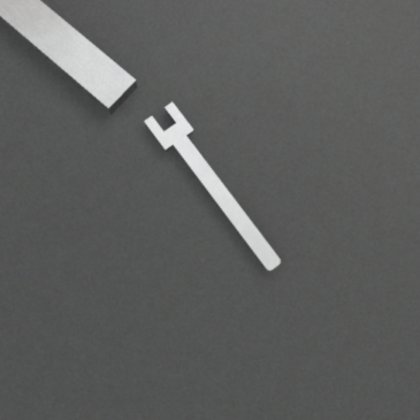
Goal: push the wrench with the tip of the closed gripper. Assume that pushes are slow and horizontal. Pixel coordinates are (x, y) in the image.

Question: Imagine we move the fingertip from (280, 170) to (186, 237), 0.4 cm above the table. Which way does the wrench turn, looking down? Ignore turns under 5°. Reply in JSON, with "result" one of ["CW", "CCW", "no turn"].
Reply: {"result": "CW"}
